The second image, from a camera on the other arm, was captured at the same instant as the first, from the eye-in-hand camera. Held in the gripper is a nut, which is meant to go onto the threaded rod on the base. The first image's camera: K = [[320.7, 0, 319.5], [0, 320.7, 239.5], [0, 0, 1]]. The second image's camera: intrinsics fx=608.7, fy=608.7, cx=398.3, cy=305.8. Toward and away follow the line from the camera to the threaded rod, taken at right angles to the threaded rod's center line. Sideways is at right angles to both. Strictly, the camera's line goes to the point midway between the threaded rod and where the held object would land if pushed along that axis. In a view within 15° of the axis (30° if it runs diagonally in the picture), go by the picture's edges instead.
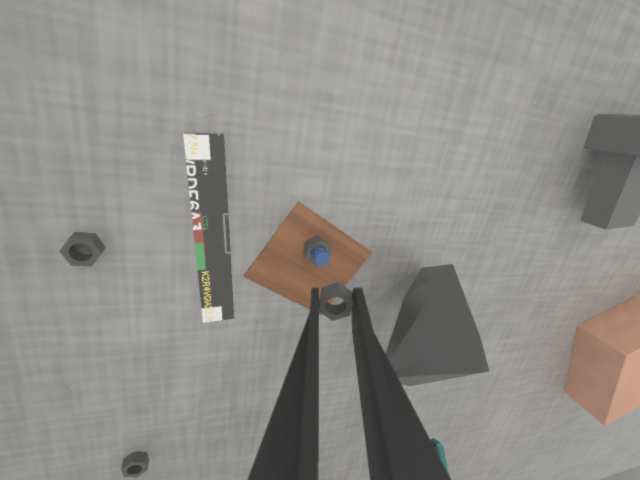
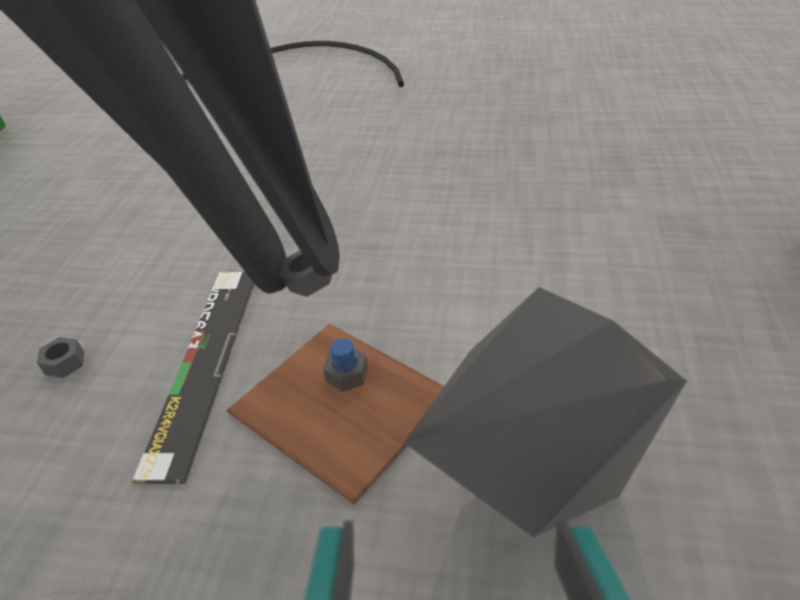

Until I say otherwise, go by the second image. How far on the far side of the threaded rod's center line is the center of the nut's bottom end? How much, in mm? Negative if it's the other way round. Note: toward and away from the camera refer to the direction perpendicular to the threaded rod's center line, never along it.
-1
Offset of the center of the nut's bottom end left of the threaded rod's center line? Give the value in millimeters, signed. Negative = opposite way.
4
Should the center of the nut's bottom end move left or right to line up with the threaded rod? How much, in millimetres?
Right, 4 mm
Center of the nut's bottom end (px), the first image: [335, 296]
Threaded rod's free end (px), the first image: [323, 259]
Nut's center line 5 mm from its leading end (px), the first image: [335, 303]
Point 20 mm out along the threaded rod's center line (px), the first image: [336, 279]
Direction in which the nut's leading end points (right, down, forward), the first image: [0.00, -0.42, 0.91]
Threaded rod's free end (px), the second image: [341, 346]
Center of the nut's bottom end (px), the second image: [313, 279]
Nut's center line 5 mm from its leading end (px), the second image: [305, 266]
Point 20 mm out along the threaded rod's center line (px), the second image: [333, 299]
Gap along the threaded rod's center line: 30 mm
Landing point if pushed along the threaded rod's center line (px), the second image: [328, 350]
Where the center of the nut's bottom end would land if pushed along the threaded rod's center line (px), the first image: [314, 263]
